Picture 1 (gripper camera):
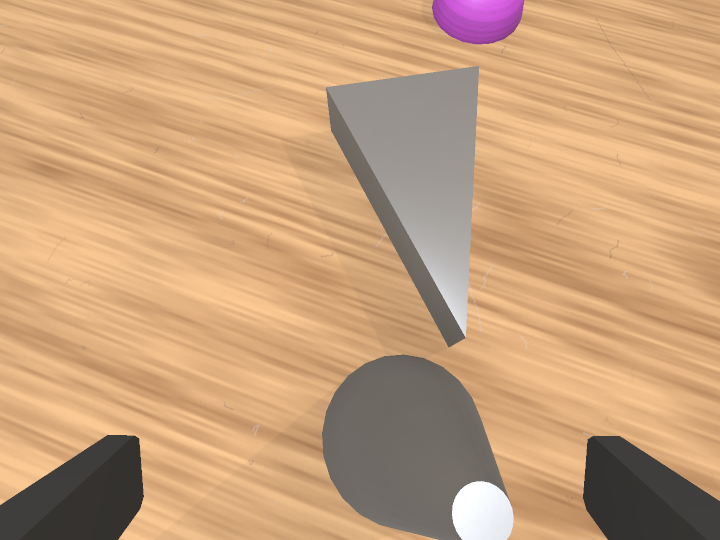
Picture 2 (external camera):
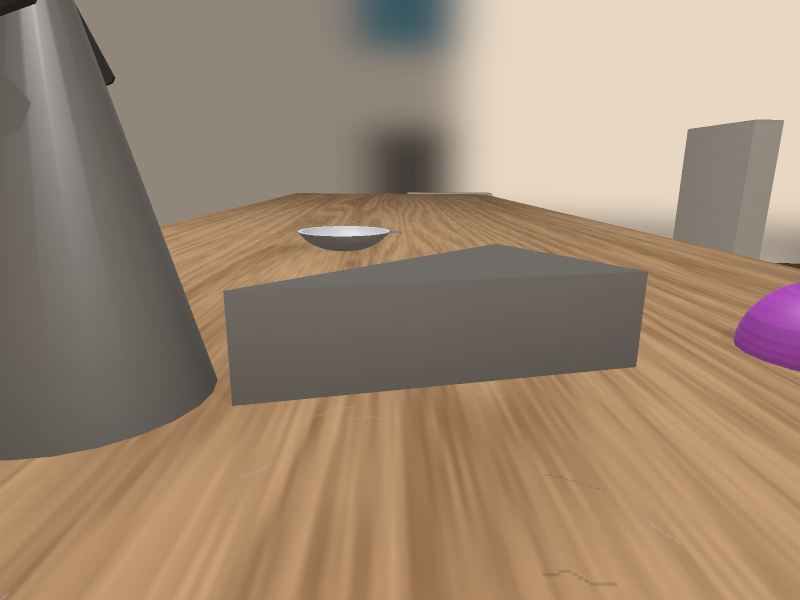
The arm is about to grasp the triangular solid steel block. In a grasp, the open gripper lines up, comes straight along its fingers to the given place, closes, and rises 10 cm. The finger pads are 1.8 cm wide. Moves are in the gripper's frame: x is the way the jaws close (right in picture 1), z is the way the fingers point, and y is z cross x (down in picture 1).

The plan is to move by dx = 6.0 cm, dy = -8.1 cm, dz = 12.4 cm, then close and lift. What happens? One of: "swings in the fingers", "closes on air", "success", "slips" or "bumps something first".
bumps something first

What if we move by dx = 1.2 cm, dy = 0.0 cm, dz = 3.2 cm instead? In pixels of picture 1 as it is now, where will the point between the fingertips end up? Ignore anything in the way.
[401, 402]

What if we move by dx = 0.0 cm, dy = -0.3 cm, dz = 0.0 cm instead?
[362, 455]

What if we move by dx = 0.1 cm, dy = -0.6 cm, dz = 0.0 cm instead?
[369, 444]

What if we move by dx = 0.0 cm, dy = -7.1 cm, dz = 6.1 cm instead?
[362, 173]
